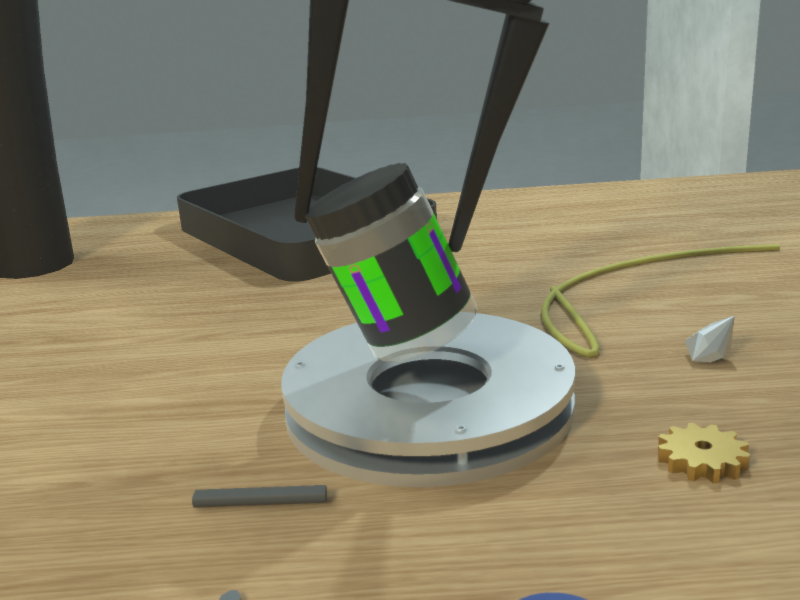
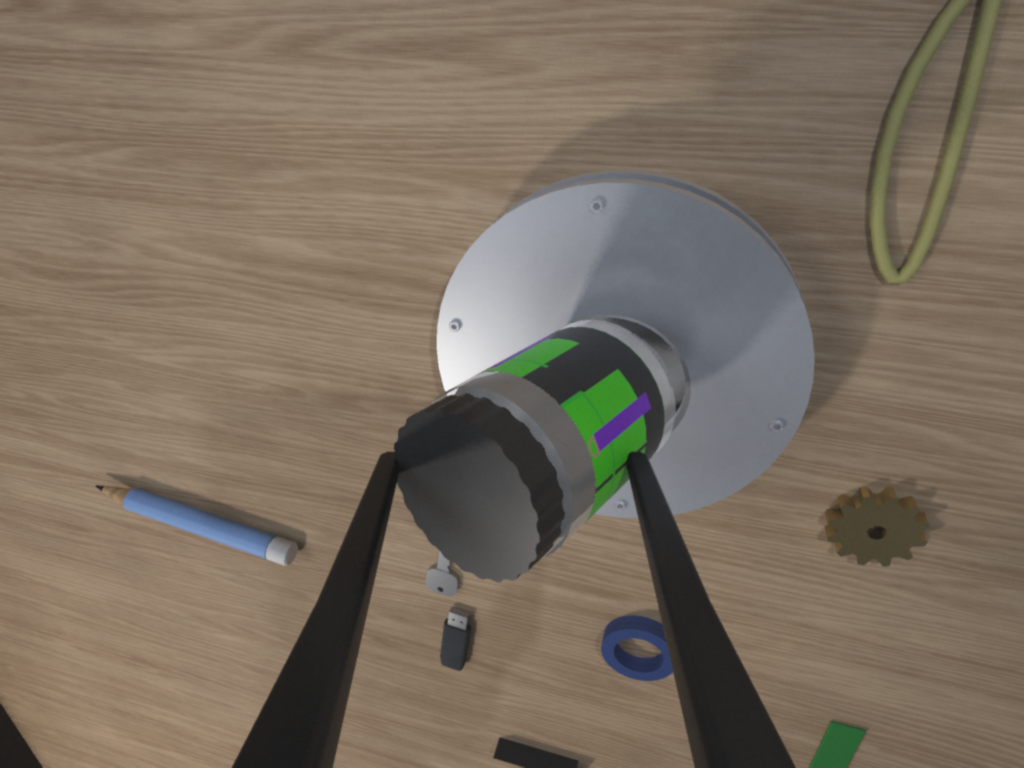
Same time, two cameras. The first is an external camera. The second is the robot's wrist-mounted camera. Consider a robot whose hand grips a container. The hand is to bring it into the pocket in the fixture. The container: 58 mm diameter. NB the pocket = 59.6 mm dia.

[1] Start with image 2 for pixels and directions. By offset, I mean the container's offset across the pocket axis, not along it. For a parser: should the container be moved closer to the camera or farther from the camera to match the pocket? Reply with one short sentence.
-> It should be moved farther from the camera.

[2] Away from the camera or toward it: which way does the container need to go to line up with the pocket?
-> away

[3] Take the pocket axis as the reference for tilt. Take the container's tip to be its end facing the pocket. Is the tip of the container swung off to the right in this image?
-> Yes.
